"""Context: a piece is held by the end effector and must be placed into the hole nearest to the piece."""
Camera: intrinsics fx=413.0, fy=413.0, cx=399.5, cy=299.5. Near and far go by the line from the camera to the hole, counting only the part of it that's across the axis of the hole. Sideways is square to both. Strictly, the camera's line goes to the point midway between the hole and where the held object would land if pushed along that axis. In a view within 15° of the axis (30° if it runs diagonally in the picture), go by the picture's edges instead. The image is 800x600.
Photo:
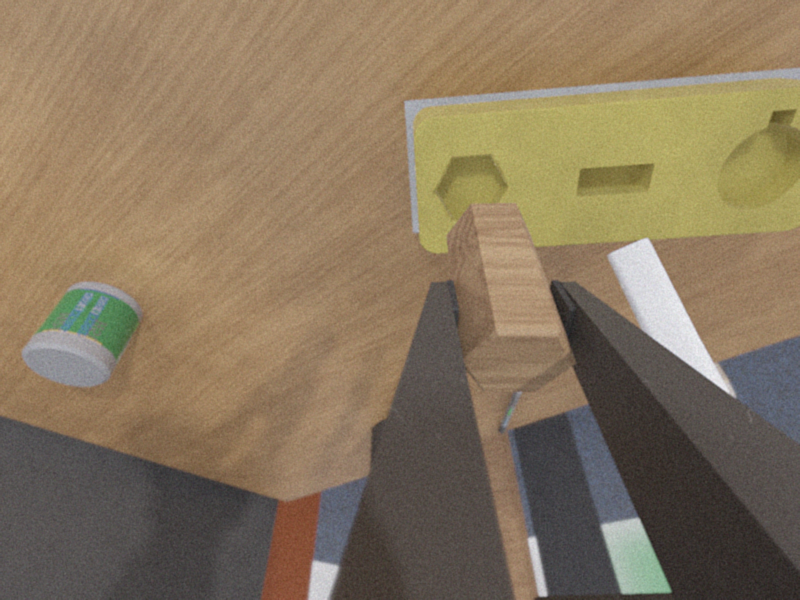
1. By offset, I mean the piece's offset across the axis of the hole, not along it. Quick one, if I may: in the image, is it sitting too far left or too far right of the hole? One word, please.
left
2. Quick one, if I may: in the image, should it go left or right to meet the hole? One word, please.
right
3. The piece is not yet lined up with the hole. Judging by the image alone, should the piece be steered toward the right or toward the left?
Toward the right
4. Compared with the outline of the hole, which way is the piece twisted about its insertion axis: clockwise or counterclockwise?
It's twisted clockwise.
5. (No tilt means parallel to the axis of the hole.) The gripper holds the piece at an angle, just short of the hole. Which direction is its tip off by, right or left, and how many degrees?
Right, 6 degrees
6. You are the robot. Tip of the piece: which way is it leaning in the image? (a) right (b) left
a
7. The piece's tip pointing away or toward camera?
toward
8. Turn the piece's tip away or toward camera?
away
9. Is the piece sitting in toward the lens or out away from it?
in
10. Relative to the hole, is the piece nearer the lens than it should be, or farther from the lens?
Nearer
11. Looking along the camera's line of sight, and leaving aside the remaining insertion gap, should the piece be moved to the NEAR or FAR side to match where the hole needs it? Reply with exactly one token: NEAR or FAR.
FAR
